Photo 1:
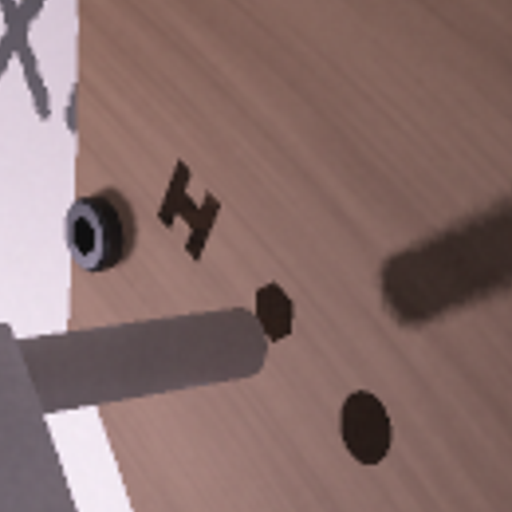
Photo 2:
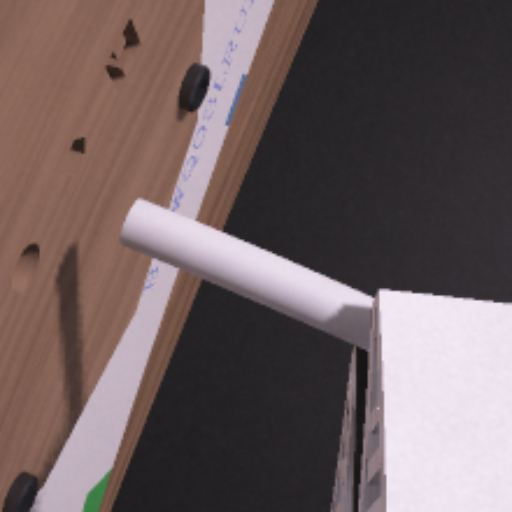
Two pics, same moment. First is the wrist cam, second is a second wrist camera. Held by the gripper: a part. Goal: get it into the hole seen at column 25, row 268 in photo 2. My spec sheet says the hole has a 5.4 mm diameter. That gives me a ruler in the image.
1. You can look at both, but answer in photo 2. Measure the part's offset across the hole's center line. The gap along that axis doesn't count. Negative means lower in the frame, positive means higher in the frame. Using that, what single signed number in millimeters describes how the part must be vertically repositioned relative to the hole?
-8.0 mm
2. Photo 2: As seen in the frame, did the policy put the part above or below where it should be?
Above
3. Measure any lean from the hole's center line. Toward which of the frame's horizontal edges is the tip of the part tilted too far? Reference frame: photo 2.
Toward the top edge
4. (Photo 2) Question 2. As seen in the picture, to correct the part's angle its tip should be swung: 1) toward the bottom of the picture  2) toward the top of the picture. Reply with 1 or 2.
1
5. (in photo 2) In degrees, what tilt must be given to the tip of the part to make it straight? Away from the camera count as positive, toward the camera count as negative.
+5°
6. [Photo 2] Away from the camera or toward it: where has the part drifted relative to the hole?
Away from it
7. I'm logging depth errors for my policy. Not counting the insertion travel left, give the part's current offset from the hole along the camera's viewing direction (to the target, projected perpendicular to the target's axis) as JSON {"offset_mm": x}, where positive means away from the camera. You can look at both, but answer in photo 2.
{"offset_mm": 3.0}
